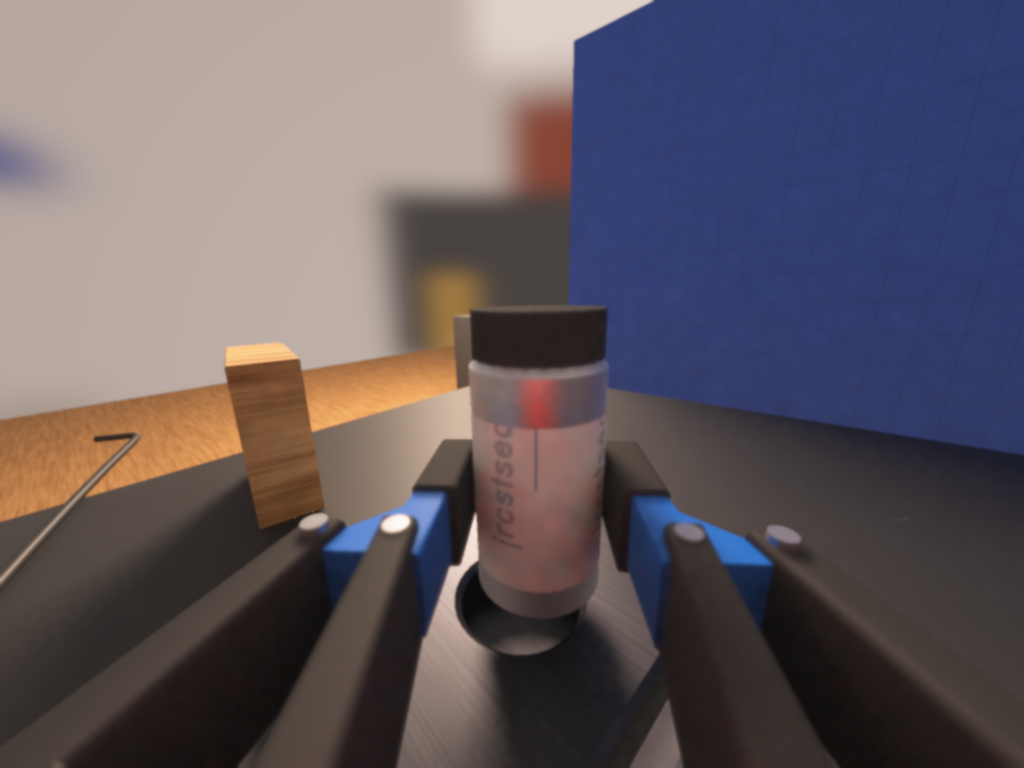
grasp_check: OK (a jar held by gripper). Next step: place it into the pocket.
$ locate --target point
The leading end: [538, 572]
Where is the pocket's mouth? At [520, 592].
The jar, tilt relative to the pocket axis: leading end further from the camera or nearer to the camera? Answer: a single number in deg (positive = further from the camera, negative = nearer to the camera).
0.0

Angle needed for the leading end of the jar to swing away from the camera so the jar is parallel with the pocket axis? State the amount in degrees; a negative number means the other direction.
0.0

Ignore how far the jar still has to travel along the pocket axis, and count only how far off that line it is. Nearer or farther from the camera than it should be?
nearer

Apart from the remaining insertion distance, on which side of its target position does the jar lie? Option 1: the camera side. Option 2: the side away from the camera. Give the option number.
1

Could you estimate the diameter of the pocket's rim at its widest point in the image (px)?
119 px

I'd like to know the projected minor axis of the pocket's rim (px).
97 px

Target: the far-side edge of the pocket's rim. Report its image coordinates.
[521, 551]

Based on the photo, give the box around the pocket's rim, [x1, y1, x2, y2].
[460, 551, 580, 648]

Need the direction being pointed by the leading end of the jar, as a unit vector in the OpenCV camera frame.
[0.02, 0.97, 0.25]

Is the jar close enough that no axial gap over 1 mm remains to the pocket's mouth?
no

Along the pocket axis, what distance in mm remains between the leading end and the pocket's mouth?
9 mm

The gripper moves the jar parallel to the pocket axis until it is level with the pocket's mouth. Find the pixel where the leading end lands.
[538, 595]

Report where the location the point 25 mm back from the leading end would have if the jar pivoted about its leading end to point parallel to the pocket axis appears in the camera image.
[537, 498]
